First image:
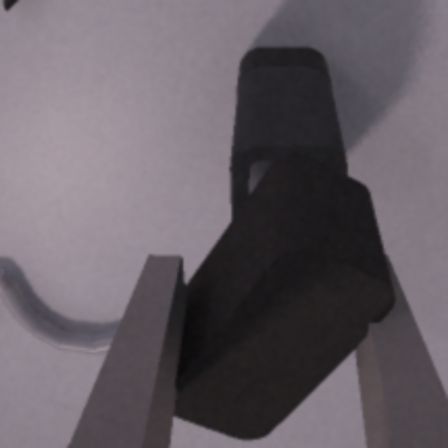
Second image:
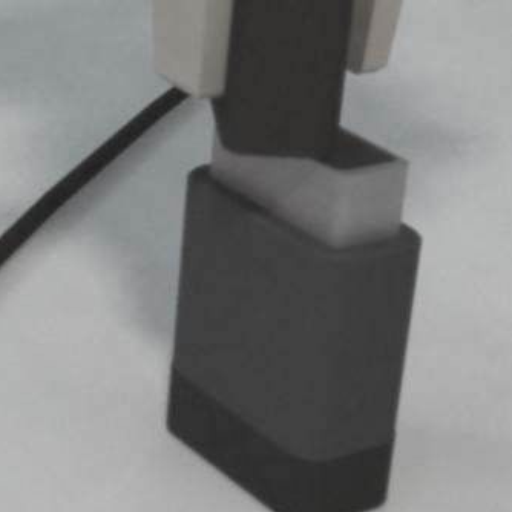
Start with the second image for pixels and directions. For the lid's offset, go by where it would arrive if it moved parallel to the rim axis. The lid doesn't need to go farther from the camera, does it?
No, it doesn't.

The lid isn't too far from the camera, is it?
Yes, it is.

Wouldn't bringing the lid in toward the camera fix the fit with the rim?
Yes

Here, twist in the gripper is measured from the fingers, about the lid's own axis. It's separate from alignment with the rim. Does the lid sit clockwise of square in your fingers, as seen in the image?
Yes

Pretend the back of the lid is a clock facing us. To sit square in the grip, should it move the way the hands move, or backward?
It should move backward, 31°.

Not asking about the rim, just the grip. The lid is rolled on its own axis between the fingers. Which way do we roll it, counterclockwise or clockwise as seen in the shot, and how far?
Counterclockwise, 31°

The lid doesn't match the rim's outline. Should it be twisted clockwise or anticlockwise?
anticlockwise

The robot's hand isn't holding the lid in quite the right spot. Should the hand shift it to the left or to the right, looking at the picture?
It should shift it to the right.
